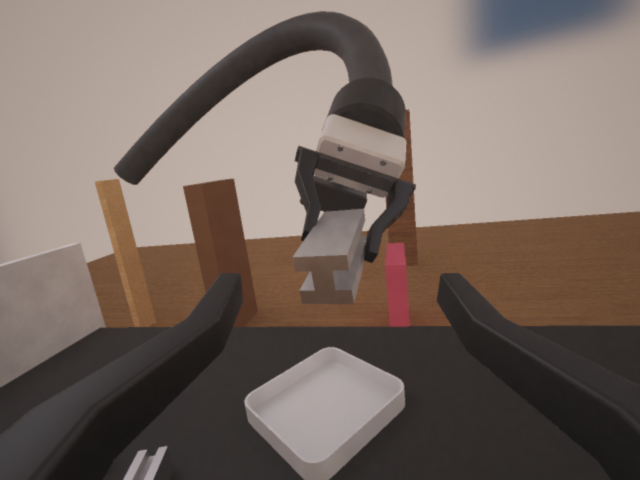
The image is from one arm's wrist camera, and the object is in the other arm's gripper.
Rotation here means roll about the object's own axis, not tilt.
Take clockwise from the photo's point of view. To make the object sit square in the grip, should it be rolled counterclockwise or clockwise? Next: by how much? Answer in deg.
27 degrees clockwise

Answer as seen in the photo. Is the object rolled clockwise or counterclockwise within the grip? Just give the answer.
counterclockwise
